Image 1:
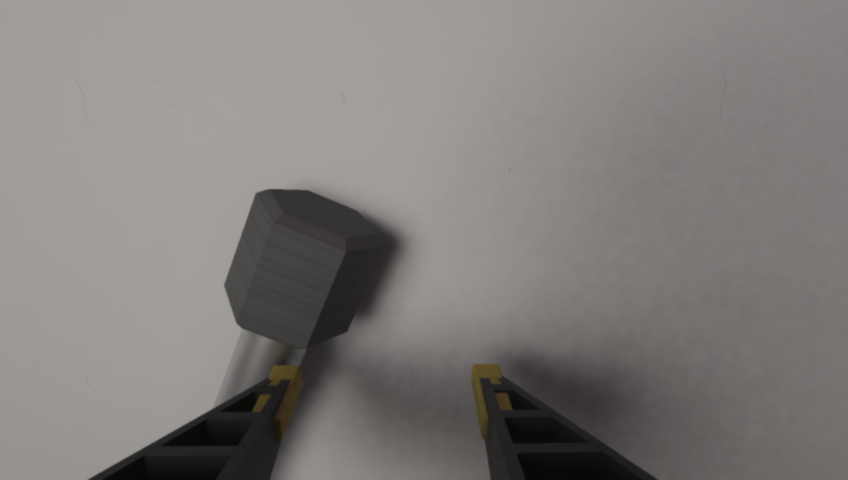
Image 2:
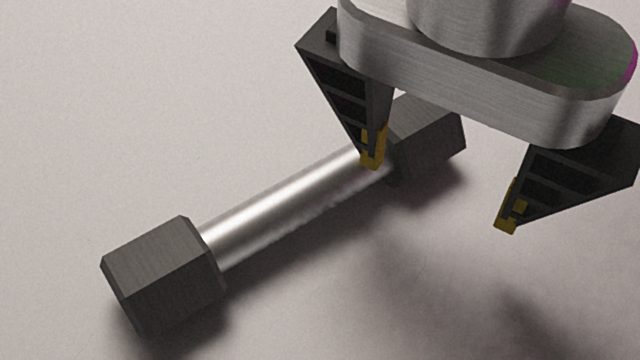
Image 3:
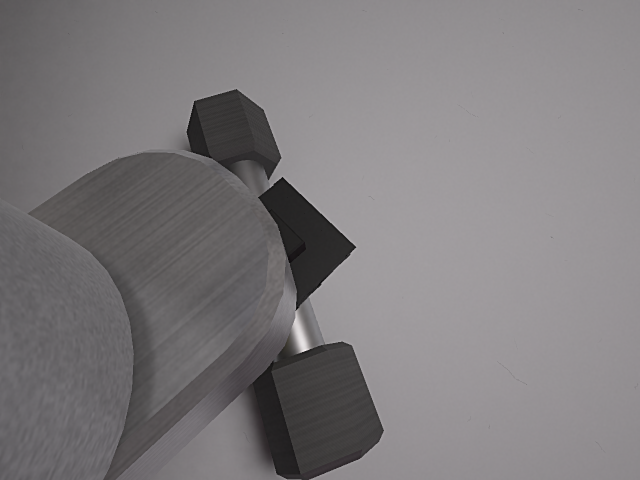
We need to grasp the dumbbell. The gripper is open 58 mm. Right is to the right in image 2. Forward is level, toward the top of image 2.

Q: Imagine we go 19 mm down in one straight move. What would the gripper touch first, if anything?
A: The dumbbell
